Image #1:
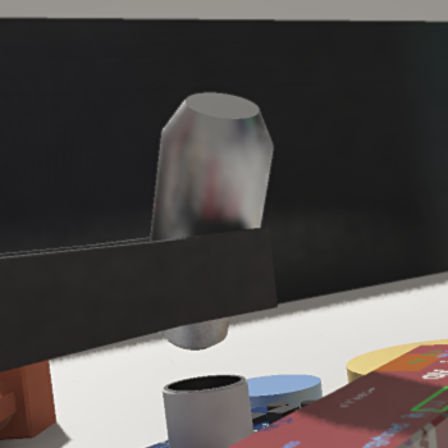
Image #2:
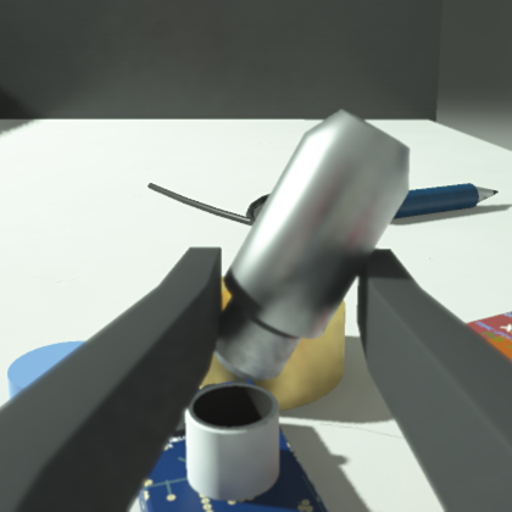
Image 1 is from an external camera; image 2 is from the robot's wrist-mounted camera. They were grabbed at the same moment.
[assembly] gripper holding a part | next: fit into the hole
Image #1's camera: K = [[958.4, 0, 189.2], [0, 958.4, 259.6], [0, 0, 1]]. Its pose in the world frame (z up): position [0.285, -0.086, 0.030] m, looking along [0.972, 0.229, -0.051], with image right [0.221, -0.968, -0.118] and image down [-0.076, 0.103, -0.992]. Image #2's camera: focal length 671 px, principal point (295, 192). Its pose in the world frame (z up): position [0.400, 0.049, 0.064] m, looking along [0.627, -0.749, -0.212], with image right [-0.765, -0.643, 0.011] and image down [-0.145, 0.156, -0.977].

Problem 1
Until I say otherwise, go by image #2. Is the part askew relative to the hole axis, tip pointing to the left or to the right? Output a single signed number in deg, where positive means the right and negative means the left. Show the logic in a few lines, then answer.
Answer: Tip at (239, 362)
50 mm back along its center line: (368, 141)
If it were straight, that would be at (237, 106)
The difference has a component of 129.9 px to the right
At about 5.47 px/mm, that's 129.9 / 5.47 = 23.7 mm
Its back end leans asin(23.7 / 50) = 28° that way, so its tip points to the left
Answer: -28

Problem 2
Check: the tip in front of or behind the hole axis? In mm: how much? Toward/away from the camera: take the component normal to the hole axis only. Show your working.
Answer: Image #2: tip at (239, 362), hole at (232, 405)
Image #1: tip at (190, 336), hole at (204, 383)
Let g be the gap along the axis, d the offset away from image #2's camera, and s the offset to the right in image #2
s ≈ 1.4 mm
In image #2 it looks 8.1 mm out along the axis: 0.87 g + 0.5 d = 8.1
In image #1 it looks -1.8 mm across the axis (right is positive): 0.85 d + 0.53 s = -1.8
Solving: g = 11.0 mm, d = -3.0 mm
Answer: 3.0 mm in front
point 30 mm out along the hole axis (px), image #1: (188, 248)
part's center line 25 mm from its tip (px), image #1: (204, 233)
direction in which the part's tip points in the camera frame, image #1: [-0.12, 0.88, 0.47]
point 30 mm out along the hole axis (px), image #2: (231, 265)
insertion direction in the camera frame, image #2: [-0.01, 0.98, 0.21]
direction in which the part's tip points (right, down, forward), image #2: [-0.49, 0.85, 0.18]
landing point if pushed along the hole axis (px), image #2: (240, 413)
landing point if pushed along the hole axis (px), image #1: (196, 386)

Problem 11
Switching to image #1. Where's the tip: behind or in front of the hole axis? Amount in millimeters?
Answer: 2.8 mm in front

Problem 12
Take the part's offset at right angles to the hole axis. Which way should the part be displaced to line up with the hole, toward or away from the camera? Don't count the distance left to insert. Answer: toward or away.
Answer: away
